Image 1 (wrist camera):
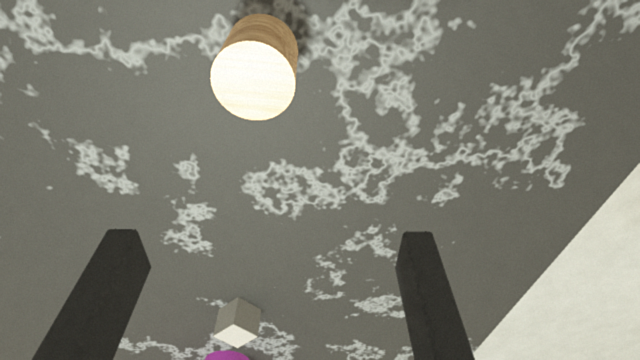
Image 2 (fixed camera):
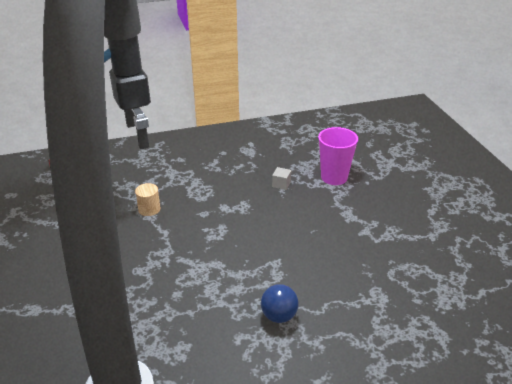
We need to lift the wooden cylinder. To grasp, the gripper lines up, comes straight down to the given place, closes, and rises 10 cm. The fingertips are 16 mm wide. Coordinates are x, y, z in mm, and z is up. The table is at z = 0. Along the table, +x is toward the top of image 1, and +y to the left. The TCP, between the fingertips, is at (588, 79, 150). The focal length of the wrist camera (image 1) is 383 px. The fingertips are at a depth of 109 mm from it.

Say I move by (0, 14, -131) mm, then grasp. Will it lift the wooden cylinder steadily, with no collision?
Yes

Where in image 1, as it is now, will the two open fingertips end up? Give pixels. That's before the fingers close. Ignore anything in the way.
(202, 66) and (331, 68)

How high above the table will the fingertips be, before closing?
19 mm
